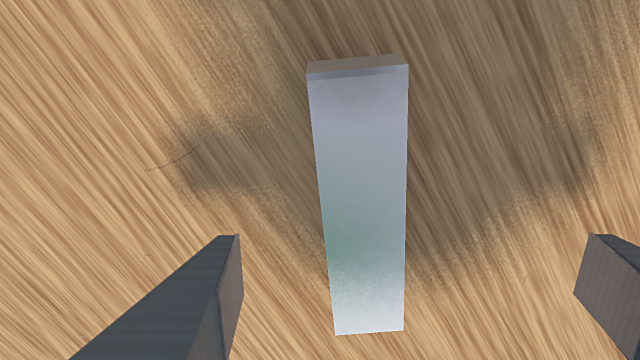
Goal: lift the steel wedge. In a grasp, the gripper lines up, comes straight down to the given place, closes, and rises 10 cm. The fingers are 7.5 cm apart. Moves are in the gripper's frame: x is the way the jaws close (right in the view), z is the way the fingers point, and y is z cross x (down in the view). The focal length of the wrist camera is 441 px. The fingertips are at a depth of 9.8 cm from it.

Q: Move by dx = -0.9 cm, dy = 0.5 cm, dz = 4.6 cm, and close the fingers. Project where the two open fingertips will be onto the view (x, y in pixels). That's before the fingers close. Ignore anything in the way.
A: (239, 195) and (472, 195)

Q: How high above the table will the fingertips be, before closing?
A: 1.2 cm

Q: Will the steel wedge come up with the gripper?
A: Yes.

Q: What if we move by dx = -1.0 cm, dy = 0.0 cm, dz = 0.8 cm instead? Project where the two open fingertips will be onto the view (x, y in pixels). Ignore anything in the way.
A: (203, 246) and (518, 245)

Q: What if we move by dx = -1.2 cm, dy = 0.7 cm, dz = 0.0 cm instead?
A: (189, 290) and (519, 289)

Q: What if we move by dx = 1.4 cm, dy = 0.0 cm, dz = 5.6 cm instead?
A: (309, 170) and (531, 170)

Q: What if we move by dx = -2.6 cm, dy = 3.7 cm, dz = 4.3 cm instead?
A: (193, 286) and (412, 285)

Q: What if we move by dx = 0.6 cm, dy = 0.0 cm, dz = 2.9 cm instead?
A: (280, 207) and (547, 206)

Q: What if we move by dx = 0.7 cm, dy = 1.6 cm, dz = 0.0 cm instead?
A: (274, 322) and (592, 321)

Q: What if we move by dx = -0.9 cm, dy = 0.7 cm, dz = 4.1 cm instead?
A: (236, 209) and (476, 208)
